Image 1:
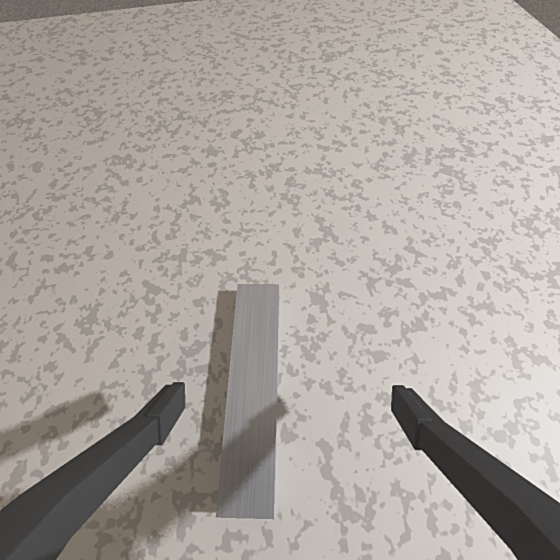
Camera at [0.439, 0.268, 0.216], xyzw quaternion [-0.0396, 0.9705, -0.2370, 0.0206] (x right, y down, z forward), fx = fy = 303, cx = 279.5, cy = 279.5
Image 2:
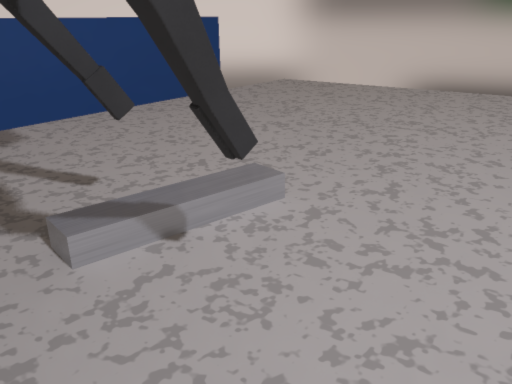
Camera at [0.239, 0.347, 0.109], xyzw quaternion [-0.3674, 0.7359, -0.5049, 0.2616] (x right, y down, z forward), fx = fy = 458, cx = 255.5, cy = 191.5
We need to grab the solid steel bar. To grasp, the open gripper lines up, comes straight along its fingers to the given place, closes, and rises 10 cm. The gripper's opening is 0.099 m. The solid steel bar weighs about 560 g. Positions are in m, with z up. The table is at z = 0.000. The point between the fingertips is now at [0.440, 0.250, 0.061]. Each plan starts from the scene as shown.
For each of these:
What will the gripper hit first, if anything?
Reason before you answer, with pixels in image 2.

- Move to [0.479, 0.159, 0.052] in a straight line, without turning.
Path of the gripper's tip: [172, 126] to [269, 111]
Height above the table: 0.061 m to 0.052 m
Nothing is in the way.
Answer: Nothing

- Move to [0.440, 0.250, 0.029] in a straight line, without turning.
Path of the gripper's tip: [172, 126] to [177, 188]
Height above the table: 0.061 m to 0.029 m
Nothing is in the way.
Answer: Nothing

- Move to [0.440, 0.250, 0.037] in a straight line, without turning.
Path of the gripper's tip: [172, 126] to [176, 172]
Height above the table: 0.061 m to 0.037 m
Nothing is in the way.
Answer: Nothing
